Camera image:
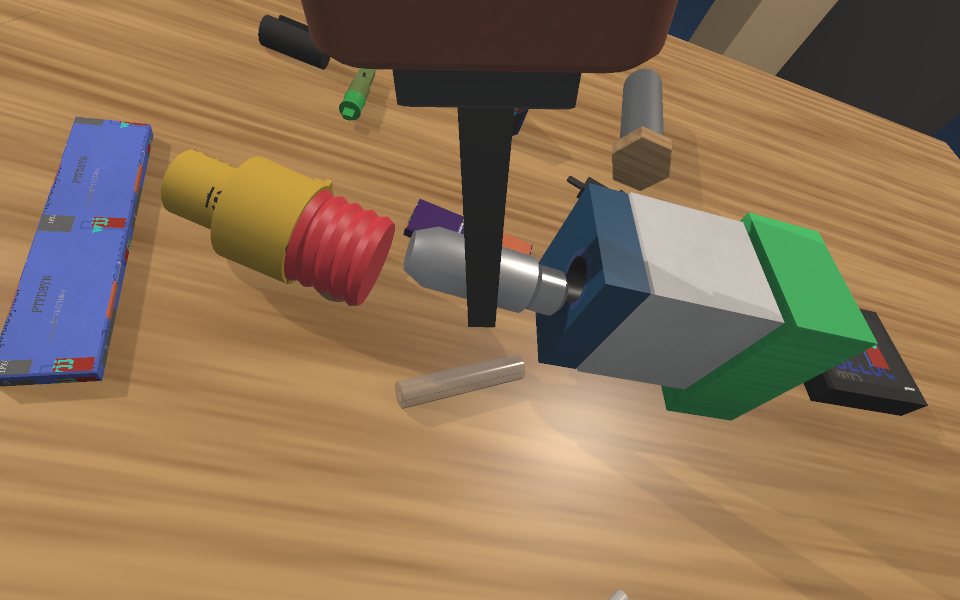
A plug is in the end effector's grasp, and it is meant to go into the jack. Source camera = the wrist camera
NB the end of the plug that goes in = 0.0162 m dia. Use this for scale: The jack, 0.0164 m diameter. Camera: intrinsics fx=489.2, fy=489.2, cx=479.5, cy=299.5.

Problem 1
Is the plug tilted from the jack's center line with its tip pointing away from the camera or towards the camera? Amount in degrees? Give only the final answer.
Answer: 4° away

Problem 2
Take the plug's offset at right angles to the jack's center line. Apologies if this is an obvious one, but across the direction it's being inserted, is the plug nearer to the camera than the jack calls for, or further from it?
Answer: further

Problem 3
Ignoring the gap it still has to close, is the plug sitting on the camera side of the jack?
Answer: No

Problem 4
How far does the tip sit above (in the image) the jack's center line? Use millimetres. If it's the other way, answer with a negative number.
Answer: -6.3

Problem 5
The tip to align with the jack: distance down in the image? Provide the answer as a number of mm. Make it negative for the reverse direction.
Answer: -6.3

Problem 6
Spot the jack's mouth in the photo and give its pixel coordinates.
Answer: [575, 279]

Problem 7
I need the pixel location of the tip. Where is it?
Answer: [560, 294]

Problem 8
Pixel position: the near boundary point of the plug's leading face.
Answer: [567, 296]

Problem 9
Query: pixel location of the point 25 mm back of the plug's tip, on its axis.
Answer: [495, 275]

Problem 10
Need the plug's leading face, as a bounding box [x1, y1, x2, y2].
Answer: [552, 279, 568, 310]

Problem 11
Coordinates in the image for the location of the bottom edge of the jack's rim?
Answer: [570, 303]

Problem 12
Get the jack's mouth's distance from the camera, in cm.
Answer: 16.8 cm

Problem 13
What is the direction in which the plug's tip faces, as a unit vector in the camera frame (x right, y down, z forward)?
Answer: [0.92, 0.25, 0.30]

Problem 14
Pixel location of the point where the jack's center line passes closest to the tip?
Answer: [571, 278]

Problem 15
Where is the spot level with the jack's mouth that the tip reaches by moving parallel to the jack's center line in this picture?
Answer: [563, 295]

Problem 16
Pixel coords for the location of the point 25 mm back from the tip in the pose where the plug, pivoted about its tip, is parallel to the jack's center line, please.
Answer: [492, 280]
